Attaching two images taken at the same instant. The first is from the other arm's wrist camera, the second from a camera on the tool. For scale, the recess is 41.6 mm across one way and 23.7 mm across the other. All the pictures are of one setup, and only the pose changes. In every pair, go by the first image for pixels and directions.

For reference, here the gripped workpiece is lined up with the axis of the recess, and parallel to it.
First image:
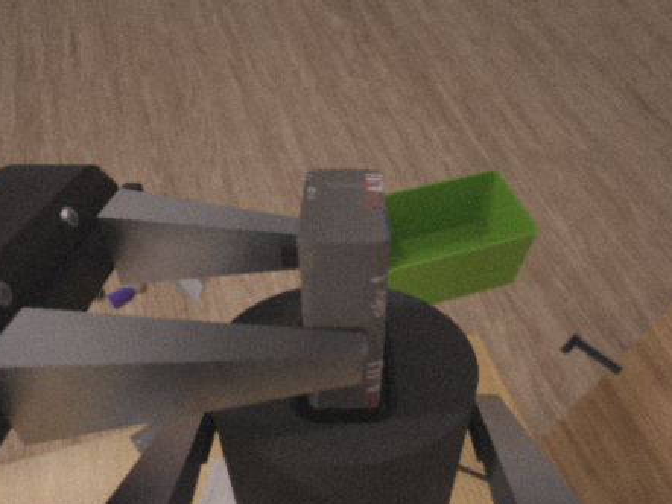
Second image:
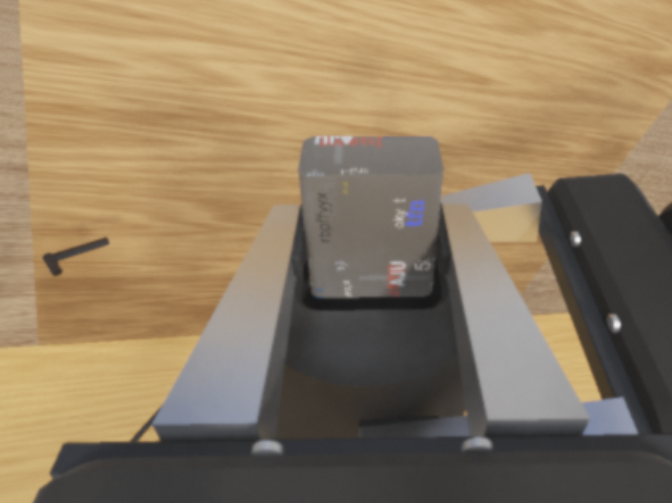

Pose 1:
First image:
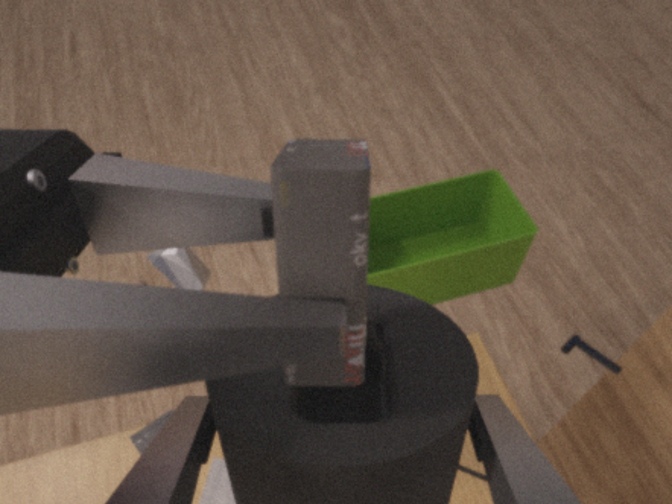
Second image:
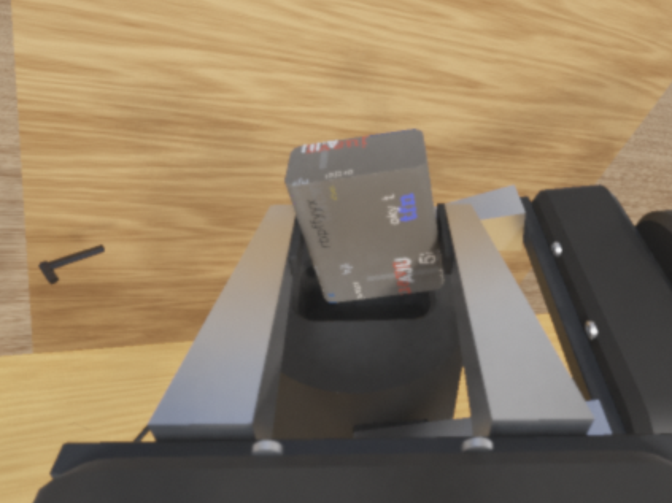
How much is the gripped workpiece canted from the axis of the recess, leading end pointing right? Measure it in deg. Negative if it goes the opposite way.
-1
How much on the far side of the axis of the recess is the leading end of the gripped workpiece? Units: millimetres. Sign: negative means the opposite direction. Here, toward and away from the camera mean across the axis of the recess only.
-6
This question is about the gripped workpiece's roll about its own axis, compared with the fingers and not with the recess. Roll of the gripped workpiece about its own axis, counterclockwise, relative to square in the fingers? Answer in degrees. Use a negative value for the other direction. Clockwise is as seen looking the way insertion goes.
0
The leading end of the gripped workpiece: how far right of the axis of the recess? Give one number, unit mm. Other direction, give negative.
-4
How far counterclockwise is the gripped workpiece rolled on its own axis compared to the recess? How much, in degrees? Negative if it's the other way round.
-1
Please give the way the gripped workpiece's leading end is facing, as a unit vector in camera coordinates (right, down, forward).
[-0.01, 0.85, 0.53]

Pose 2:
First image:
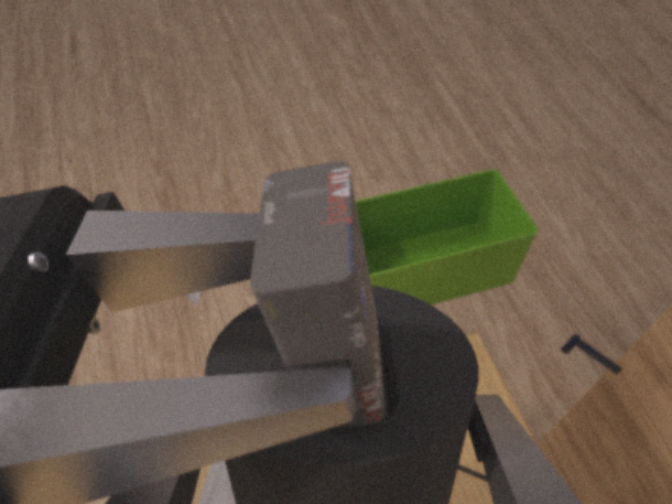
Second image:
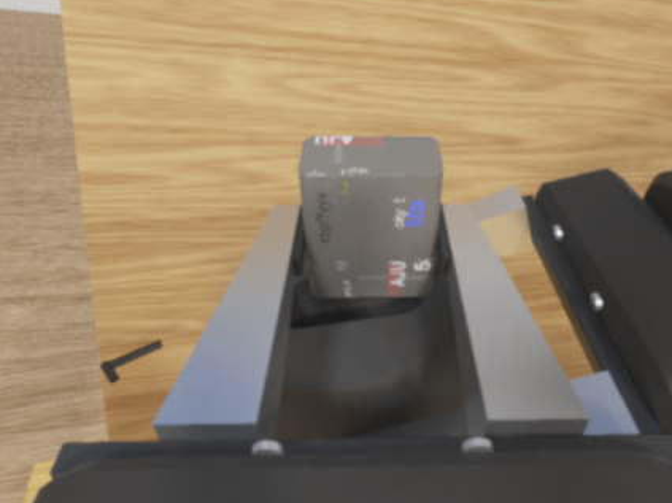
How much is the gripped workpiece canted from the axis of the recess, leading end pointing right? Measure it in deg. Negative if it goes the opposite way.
+10
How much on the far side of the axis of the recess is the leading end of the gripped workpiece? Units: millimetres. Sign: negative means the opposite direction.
-7
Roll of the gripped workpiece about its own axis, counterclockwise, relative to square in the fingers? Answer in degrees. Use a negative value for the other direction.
0
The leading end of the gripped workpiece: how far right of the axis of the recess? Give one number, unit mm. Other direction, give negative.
+1
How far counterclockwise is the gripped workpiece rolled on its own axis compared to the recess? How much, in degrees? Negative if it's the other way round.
0
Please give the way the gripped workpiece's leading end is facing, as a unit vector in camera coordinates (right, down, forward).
[0.17, 0.60, 0.78]

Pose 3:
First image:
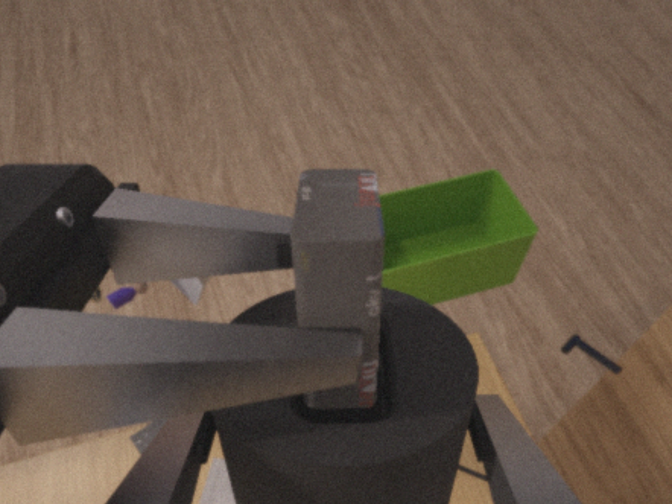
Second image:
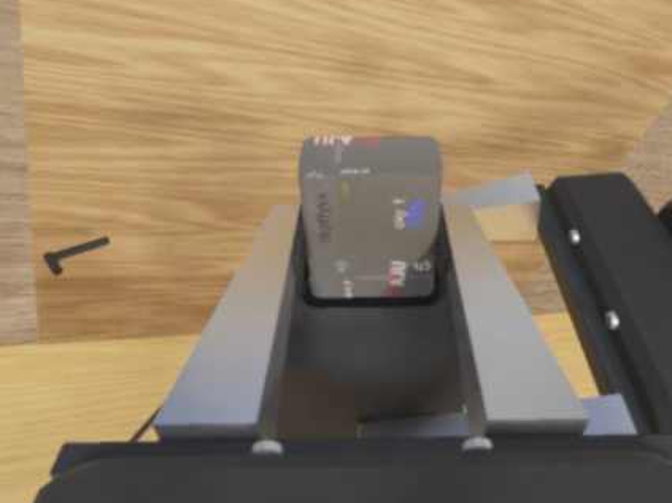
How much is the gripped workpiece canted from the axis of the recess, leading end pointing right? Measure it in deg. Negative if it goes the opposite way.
0
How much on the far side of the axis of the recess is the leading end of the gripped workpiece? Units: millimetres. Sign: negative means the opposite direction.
0
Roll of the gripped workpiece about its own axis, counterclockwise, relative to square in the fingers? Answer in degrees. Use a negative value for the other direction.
0
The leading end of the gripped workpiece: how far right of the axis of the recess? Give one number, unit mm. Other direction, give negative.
-1
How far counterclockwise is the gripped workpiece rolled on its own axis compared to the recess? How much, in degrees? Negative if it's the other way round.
0
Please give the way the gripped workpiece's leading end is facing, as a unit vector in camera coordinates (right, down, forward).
[0.00, 0.75, 0.66]
